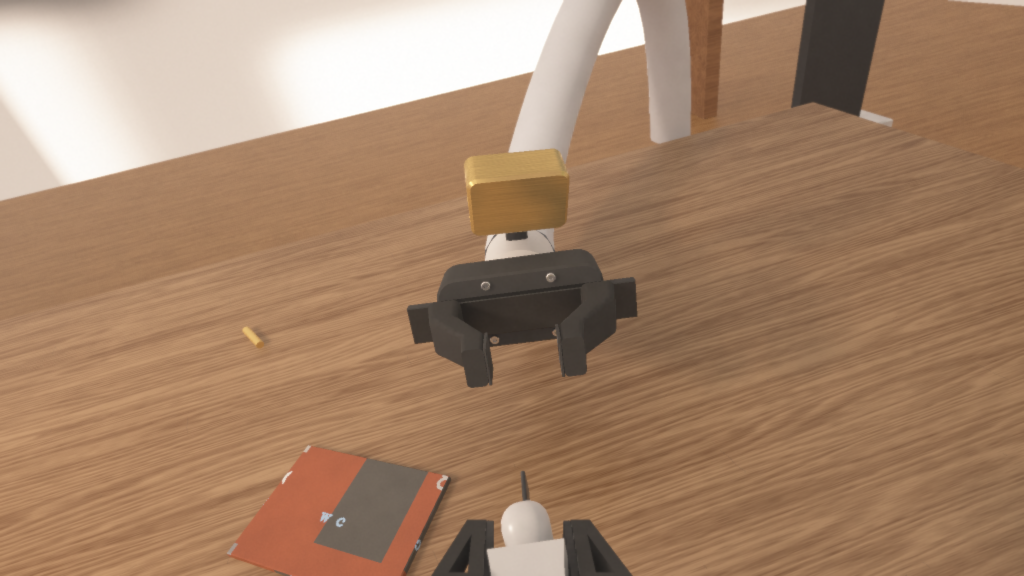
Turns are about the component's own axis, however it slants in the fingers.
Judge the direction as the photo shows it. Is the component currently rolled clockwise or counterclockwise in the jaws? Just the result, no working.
counterclockwise
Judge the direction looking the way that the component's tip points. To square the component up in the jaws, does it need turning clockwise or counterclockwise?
clockwise
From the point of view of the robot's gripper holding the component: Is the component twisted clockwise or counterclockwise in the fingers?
counterclockwise
